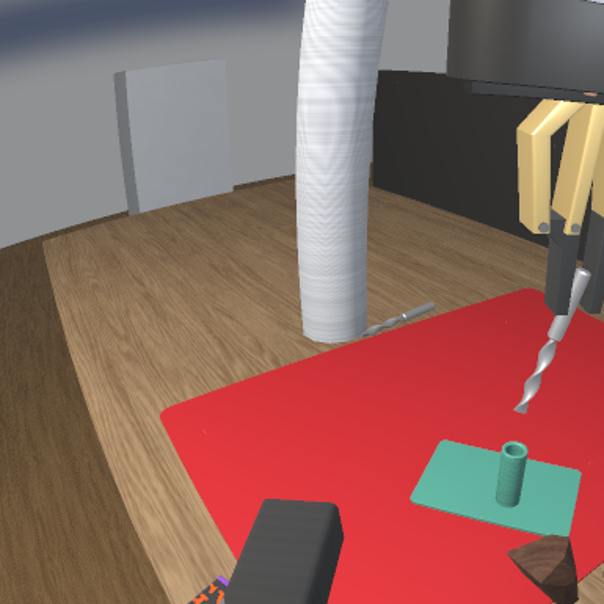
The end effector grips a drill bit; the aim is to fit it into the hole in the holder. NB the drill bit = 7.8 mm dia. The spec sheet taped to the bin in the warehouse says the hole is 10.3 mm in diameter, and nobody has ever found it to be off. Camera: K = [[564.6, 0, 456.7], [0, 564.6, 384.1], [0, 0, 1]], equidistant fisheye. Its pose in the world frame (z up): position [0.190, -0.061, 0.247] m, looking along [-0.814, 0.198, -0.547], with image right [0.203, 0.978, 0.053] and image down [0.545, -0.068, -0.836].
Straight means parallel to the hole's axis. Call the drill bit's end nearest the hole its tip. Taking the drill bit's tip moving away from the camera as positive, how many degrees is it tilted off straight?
-3°
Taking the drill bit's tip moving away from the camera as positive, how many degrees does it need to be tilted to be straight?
3°
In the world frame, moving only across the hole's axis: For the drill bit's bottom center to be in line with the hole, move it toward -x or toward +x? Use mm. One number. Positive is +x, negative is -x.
0
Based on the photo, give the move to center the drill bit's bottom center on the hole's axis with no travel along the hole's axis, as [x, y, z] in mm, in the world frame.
[-0.4, 0.5, 0.0]
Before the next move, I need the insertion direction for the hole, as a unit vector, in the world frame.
[0.00, 0.00, -1.00]
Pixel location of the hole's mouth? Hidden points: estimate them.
[515, 449]
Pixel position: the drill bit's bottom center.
[520, 410]
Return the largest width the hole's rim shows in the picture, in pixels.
18
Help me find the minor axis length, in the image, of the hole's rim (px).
11
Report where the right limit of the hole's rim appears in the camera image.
[523, 450]
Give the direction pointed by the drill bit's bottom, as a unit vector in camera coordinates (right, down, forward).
[-0.31, 0.80, 0.51]
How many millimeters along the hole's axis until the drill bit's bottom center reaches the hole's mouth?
28 mm
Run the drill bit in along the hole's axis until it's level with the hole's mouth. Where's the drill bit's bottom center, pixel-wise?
[514, 449]
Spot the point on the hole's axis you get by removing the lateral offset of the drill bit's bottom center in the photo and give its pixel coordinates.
[520, 410]
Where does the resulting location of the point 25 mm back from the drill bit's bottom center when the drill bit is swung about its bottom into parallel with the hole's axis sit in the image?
[525, 371]
